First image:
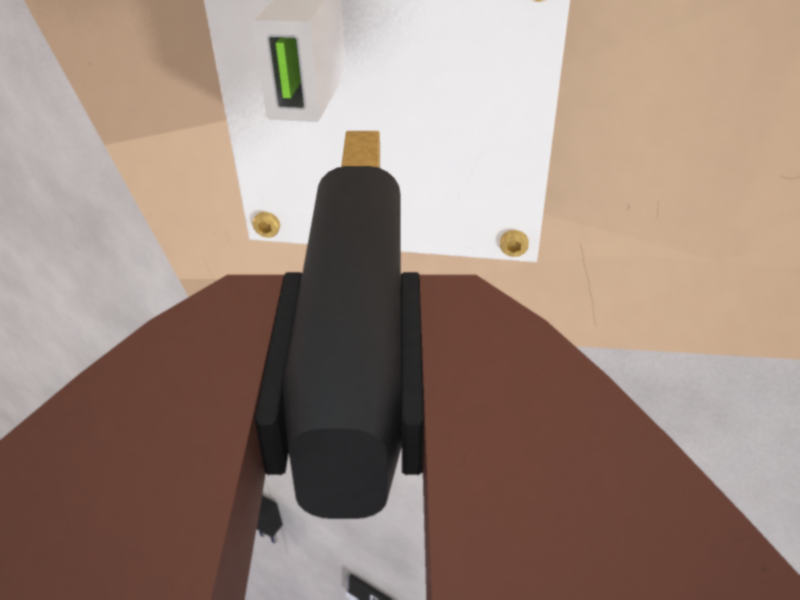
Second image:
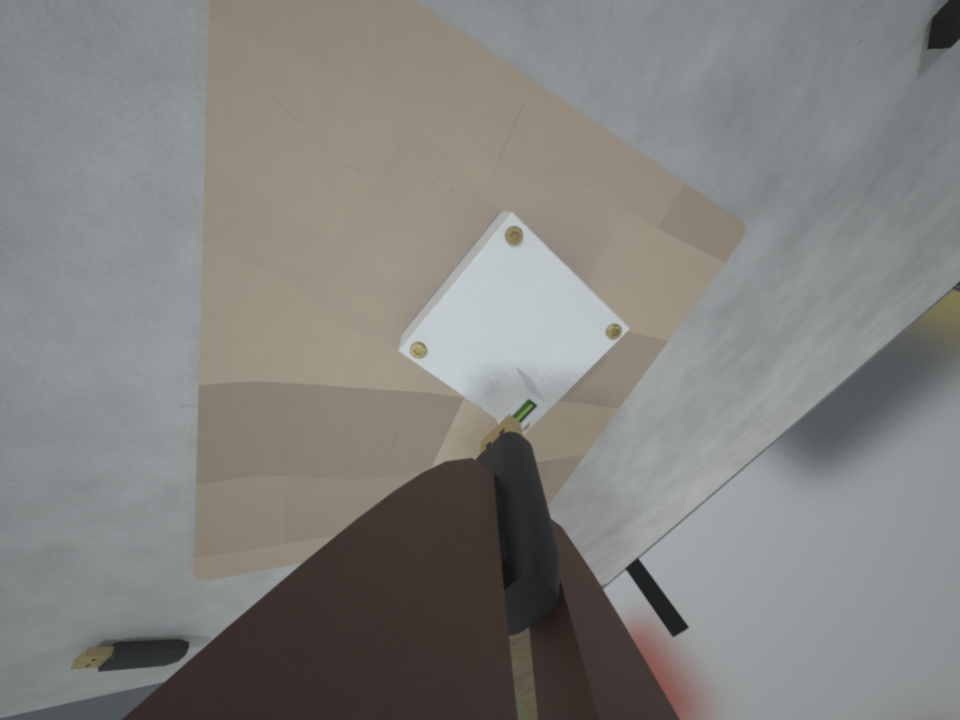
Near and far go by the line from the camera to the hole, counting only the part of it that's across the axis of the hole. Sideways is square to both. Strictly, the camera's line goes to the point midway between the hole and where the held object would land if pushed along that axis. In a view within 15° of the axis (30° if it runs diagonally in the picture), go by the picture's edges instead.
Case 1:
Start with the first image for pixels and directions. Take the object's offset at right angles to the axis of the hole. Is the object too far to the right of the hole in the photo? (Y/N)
Y
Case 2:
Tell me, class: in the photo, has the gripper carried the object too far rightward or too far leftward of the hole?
It has carried it too far rightward.
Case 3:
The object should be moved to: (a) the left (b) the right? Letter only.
a
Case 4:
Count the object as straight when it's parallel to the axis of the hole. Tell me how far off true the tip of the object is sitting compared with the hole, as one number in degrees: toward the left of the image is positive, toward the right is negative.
7.6°
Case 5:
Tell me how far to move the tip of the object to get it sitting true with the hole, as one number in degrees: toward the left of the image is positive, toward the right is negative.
-7.6°
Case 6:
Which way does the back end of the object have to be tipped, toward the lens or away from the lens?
Away from the lens
